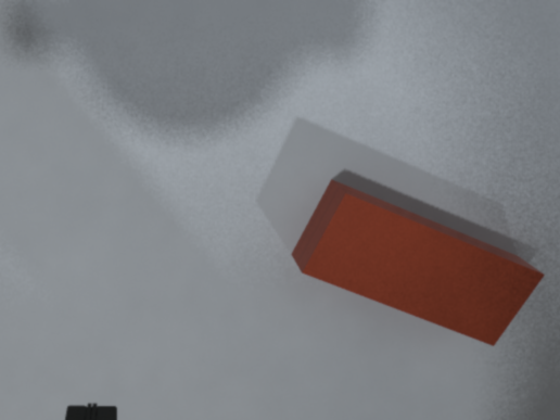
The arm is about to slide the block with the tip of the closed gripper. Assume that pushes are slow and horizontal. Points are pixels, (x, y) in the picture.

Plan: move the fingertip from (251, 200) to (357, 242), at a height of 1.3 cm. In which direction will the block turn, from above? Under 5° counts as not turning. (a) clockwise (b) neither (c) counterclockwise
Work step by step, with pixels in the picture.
In the picture, it goes mostly right.
The center of mass is at (413, 264).
The push's line passes through the center of mass.
Pushing right, through the center of mass, slides it with almost no turn.
Answer: b
